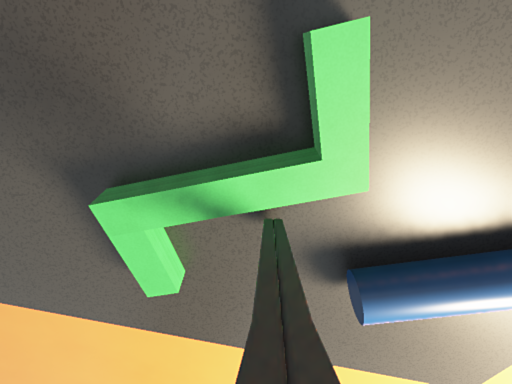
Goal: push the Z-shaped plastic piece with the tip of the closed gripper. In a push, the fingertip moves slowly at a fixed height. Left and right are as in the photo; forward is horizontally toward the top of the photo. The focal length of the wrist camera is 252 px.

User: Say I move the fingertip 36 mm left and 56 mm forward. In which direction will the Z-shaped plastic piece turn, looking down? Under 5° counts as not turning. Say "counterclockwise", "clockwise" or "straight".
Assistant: counterclockwise

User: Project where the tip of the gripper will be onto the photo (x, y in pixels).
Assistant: [186, 113]

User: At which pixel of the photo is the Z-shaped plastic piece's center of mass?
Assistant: [227, 189]

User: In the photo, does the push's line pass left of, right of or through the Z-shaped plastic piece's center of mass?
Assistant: Right of it
